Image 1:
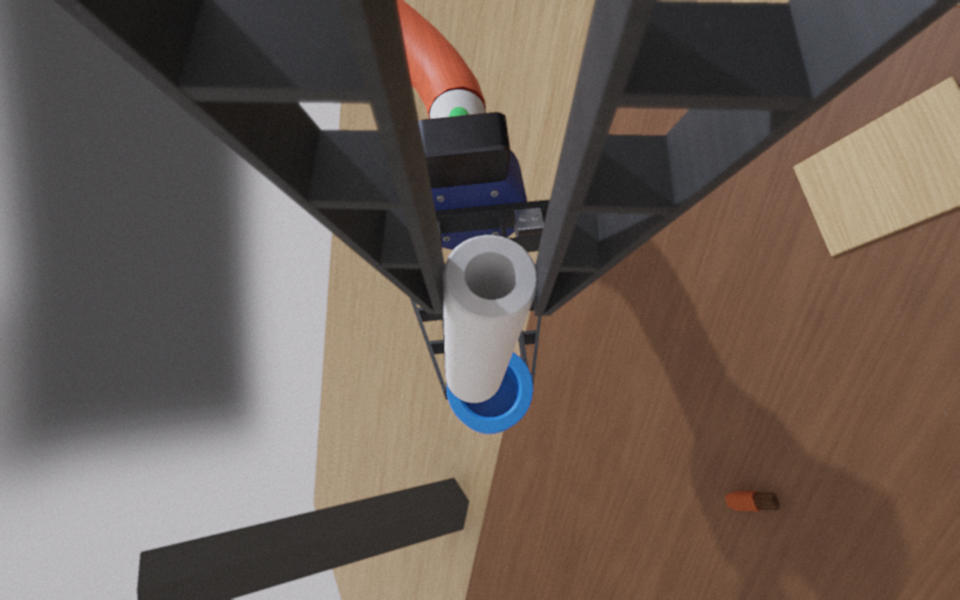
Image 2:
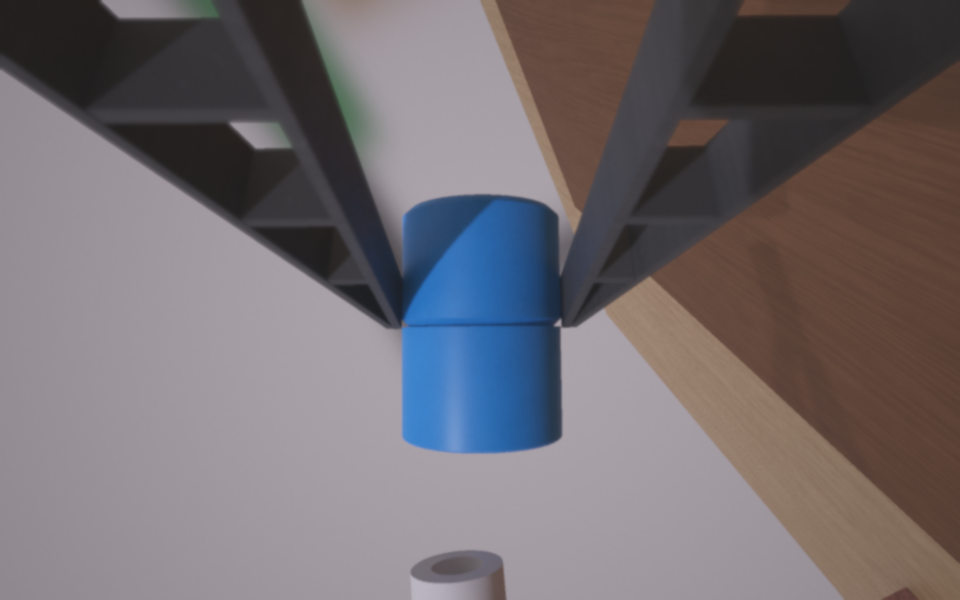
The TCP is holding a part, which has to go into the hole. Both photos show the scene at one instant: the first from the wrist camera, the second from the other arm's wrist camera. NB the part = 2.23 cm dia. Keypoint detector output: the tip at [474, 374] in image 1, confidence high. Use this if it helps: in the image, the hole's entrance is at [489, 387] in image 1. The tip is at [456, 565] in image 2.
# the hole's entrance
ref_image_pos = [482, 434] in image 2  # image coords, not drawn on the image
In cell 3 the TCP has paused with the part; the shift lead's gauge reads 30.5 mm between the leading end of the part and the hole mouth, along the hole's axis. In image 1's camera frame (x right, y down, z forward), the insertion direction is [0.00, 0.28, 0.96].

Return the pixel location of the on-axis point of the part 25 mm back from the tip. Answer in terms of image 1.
[477, 356]
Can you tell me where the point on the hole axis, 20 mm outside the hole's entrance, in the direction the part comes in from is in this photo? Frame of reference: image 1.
[490, 382]
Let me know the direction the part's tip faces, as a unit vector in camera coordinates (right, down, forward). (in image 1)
[-0.06, 0.40, 0.92]
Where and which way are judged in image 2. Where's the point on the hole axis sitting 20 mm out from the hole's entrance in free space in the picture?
[482, 516]
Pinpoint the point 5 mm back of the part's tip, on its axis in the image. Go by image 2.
[458, 587]
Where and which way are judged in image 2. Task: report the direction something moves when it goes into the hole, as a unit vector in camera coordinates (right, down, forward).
[-0.01, -1.00, 0.06]
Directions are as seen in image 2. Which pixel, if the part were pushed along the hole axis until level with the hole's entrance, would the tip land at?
[456, 436]
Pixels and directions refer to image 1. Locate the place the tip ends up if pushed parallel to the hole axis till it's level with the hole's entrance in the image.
[475, 383]
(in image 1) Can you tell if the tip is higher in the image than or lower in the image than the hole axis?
Higher
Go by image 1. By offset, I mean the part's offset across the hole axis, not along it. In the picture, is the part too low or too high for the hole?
It's too high in the picture.
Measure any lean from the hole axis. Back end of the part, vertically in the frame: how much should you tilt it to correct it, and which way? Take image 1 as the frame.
7°, down
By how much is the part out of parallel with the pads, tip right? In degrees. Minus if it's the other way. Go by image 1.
-4
